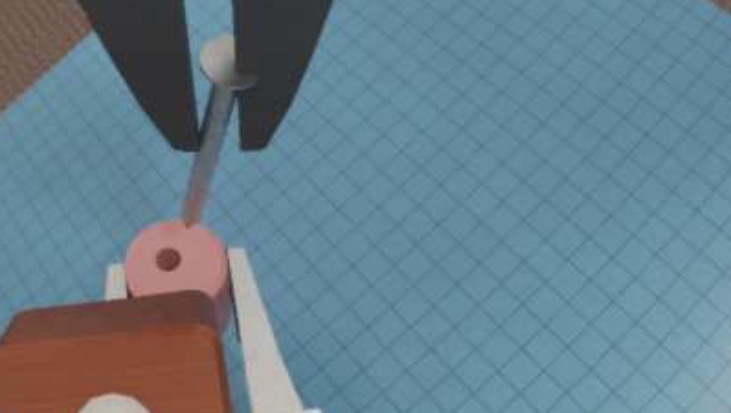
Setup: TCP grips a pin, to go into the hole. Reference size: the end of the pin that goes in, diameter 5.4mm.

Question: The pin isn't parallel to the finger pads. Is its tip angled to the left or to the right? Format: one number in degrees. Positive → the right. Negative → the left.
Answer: -11
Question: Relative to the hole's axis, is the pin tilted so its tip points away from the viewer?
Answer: Yes
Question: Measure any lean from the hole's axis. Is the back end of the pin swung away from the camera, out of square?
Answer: No
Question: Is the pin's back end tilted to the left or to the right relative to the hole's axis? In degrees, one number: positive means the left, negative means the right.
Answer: -11
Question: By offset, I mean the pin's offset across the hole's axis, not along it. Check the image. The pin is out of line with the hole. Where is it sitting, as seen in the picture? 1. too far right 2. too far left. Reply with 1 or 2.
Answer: 1
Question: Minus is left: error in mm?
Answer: 7 mm
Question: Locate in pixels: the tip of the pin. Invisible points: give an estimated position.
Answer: (187, 228)
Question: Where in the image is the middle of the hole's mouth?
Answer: (168, 259)
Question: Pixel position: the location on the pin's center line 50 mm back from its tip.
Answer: (215, 121)
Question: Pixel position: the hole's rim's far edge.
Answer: (165, 247)
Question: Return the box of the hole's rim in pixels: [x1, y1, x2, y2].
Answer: [155, 247, 181, 271]
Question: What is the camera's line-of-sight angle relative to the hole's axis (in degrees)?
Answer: 26°
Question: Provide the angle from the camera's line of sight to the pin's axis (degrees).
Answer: 27°
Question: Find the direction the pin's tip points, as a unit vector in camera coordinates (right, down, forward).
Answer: [-0.15, 0.55, 0.82]
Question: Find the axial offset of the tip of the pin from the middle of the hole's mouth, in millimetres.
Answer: 18 mm
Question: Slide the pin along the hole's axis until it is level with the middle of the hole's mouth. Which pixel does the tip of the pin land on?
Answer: (192, 258)
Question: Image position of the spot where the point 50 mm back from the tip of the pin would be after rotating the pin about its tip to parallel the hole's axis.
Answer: (167, 116)
